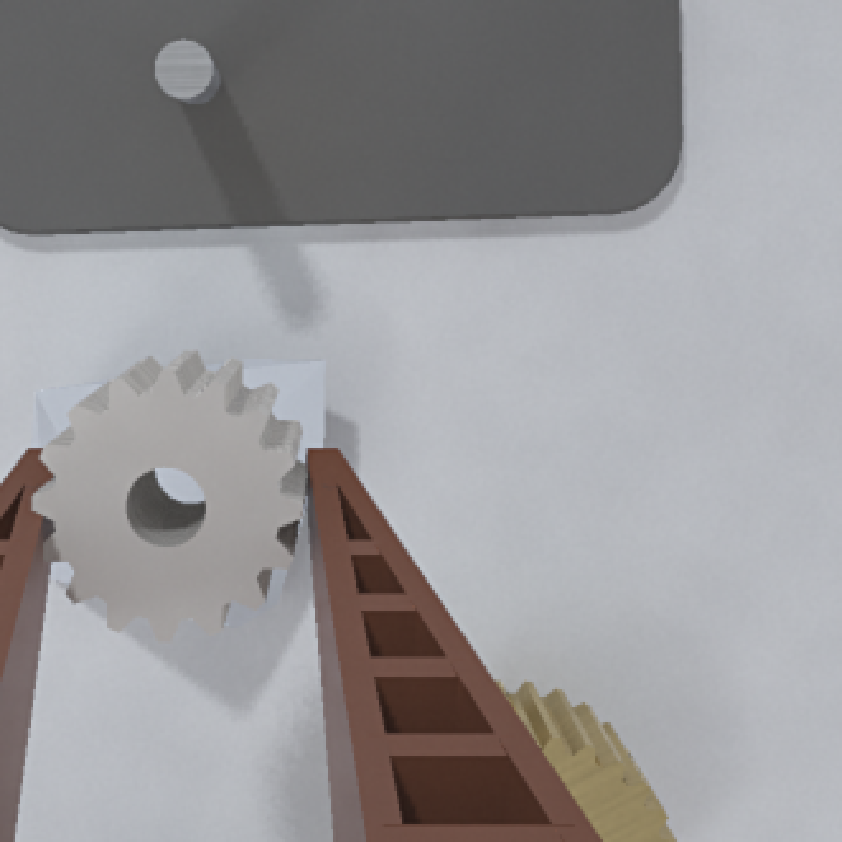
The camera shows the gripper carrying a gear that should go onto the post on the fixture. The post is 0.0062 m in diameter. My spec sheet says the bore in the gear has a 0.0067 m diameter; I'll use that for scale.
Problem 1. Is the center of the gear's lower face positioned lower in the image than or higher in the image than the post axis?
lower

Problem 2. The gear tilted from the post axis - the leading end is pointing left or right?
right

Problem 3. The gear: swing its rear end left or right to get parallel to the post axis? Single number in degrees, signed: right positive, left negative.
3

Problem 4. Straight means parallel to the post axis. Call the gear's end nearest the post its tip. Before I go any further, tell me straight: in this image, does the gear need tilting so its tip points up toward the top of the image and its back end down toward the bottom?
Yes

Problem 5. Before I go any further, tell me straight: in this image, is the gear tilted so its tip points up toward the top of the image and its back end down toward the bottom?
No
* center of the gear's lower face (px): x=190, y=467
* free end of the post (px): x=183, y=69
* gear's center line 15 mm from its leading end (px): x=173, y=495
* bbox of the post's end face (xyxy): [154, 40, 212, 98]
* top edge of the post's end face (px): x=183, y=39
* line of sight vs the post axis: 4°
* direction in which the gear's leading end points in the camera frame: [0.08, -0.04, 1.00]

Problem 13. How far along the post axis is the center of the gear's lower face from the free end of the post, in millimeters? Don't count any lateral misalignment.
Hard to tell from nearly end-on: about 18 to 37 mm. A side view would settle it.
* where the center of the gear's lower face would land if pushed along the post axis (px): x=198, y=428
